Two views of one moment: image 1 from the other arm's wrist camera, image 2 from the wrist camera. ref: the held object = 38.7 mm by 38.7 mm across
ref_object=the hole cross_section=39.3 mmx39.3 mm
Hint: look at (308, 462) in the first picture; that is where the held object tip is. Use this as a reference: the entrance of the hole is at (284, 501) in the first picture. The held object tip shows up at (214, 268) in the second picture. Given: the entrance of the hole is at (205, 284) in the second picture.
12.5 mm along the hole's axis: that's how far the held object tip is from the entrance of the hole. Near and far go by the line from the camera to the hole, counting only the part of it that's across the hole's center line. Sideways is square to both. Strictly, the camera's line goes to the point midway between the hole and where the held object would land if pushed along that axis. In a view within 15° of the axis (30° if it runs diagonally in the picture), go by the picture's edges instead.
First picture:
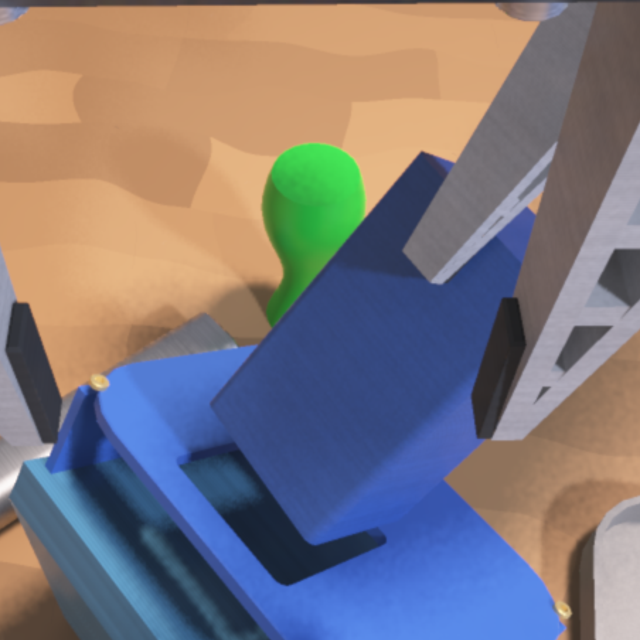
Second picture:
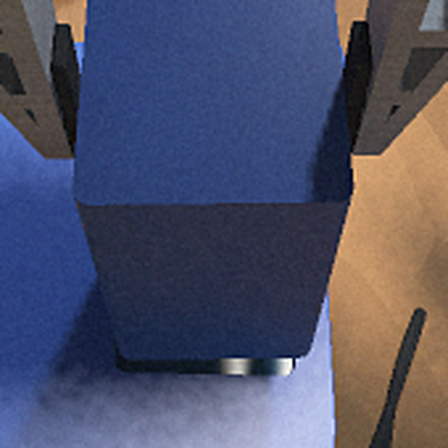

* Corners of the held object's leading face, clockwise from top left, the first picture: (205, 400), (307, 393), (403, 519), (309, 546)
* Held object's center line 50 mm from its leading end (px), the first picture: (463, 300)
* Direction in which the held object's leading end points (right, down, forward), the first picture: [-0.59, 0.65, 0.48]
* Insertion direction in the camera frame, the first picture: [-0.43, 0.72, 0.55]
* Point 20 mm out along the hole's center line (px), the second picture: (218, 258)
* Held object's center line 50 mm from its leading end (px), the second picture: (212, 147)
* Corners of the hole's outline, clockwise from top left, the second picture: (120, 197), (289, 205), (295, 375), (113, 372)
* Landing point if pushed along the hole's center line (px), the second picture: (206, 284)
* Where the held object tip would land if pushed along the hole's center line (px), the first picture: (284, 501)

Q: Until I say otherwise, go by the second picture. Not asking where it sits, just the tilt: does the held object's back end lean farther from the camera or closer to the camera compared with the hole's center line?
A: Farther

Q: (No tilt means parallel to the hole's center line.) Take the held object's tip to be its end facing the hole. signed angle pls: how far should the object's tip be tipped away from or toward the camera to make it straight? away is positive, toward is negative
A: +3°

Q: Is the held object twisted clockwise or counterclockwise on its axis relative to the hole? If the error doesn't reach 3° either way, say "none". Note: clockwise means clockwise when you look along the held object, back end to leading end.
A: none

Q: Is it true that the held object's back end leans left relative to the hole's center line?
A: Yes

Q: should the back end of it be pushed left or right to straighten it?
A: right
